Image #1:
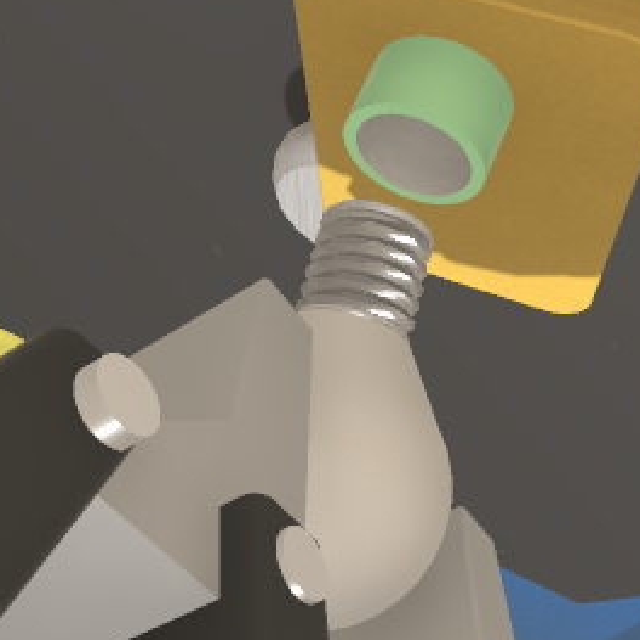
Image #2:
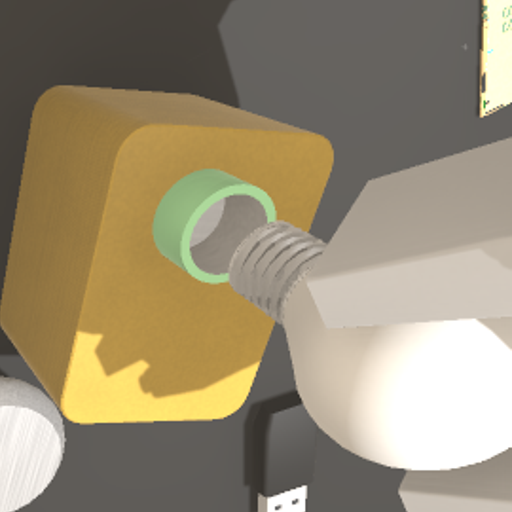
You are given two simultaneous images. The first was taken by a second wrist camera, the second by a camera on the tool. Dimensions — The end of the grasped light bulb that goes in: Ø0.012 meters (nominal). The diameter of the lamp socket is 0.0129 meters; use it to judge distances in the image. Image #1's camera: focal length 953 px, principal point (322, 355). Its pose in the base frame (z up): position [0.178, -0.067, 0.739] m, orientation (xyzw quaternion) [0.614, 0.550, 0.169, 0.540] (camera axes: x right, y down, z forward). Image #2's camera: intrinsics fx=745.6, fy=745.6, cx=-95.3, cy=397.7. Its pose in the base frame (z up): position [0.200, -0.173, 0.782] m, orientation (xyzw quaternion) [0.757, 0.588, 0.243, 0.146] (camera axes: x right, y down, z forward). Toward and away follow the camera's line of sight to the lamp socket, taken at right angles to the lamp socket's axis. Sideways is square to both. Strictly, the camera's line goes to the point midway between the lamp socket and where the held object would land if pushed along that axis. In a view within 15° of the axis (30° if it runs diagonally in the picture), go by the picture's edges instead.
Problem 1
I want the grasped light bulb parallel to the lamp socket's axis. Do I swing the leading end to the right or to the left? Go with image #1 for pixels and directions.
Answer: right
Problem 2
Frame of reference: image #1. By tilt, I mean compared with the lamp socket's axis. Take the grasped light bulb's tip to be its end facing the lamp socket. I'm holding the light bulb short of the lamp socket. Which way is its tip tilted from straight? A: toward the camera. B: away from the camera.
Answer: A
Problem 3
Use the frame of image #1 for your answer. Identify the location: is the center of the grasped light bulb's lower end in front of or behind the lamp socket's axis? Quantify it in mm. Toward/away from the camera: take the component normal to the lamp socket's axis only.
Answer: behind, 0.3 mm
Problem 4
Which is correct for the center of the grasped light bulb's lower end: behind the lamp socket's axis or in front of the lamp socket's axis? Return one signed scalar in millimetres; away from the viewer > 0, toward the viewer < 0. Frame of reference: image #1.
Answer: 0.3
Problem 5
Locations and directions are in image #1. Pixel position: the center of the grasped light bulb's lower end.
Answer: (378, 227)
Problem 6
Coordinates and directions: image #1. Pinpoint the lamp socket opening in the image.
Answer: (412, 156)
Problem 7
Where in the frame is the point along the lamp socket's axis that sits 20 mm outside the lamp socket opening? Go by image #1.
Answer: (340, 316)
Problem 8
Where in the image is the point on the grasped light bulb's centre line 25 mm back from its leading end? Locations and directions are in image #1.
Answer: (316, 462)
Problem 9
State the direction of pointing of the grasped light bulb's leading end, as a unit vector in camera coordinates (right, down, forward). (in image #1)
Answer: [0.25, -0.92, 0.30]
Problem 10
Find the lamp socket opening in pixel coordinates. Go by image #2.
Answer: (228, 235)
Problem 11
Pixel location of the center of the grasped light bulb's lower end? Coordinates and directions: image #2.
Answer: (261, 257)
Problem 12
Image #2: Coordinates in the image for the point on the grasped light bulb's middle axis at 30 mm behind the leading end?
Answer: (437, 371)
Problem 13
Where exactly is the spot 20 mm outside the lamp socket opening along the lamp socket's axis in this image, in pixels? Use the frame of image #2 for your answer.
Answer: (312, 284)
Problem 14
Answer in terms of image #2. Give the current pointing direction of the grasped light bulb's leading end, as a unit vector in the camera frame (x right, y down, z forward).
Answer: [-0.32, -0.58, 0.75]
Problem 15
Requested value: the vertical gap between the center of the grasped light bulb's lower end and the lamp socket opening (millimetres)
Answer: 9.1 mm
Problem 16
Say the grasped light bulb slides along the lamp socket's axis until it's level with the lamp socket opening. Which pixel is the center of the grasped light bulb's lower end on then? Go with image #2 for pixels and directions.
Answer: (226, 236)
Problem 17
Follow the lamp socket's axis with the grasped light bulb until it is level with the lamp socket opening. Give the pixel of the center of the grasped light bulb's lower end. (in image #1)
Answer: (410, 157)
